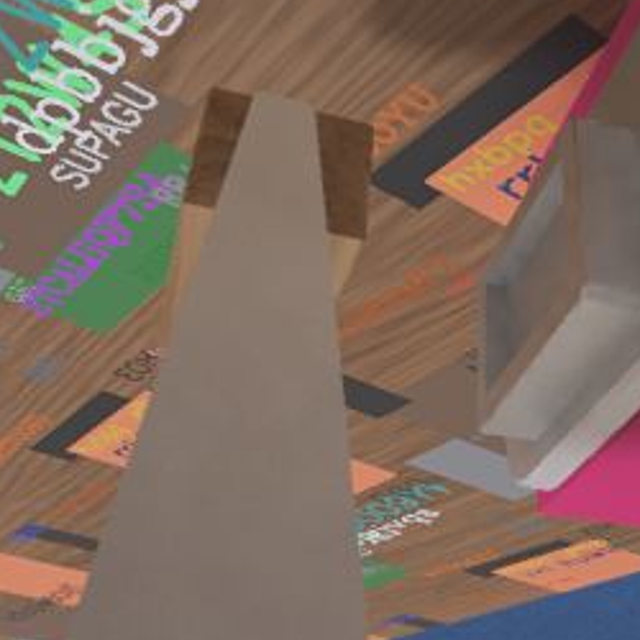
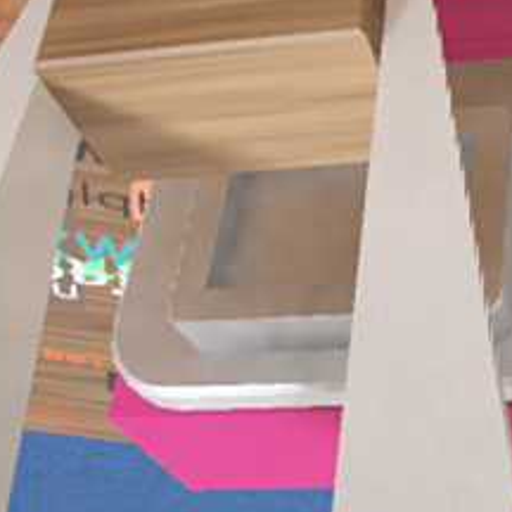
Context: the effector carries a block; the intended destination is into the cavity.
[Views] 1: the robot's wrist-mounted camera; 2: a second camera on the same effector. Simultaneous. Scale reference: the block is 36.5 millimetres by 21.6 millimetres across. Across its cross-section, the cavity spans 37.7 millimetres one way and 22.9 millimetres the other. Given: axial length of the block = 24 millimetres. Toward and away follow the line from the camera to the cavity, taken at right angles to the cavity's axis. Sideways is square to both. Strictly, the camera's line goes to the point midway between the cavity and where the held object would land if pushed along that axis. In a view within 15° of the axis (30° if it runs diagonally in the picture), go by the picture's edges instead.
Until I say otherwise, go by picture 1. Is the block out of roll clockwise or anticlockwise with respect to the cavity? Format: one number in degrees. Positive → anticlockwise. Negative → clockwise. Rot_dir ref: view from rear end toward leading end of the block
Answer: 2.9

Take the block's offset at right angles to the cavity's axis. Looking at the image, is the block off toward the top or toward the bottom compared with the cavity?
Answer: It's off toward the bottom of the image.

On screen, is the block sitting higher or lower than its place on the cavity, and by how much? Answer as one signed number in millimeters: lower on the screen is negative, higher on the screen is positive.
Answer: -0.8 mm

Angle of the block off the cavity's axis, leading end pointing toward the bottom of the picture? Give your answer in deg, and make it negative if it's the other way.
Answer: 1.4

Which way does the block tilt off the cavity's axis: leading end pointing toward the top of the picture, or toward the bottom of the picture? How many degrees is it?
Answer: 1.4 degrees down

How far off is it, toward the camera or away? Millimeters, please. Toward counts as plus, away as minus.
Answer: +1.3 mm

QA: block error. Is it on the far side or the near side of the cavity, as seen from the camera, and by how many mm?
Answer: Near side, 1.3 mm
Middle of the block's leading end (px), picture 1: [341, 255]
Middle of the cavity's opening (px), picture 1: [521, 282]
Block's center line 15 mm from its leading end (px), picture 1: [243, 235]
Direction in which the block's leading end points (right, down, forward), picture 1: [0.95, 0.21, 0.24]
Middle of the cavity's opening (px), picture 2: [344, 209]
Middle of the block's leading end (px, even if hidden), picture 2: [276, 99]
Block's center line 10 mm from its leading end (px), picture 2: [250, 50]
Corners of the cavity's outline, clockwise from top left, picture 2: [235, 151], [477, 133], [466, 276], [205, 288]
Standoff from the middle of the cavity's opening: 0.0296 m
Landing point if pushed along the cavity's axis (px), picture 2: [346, 218]
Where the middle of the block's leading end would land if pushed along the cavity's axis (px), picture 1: [522, 288]
